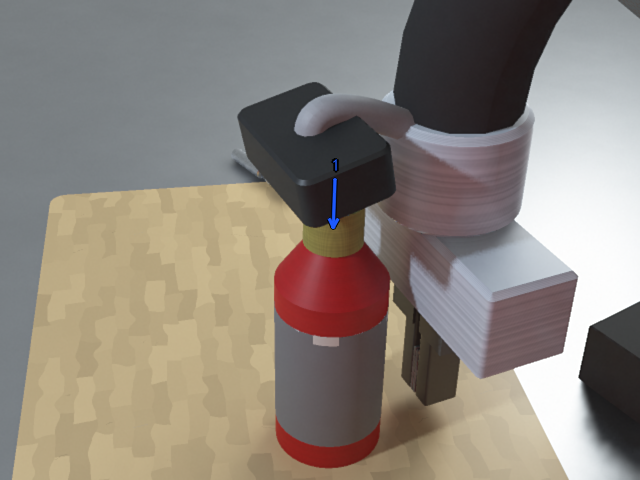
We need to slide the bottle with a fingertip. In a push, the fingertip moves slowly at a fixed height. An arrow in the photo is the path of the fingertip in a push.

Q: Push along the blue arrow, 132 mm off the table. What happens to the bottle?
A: It starts to tip over.
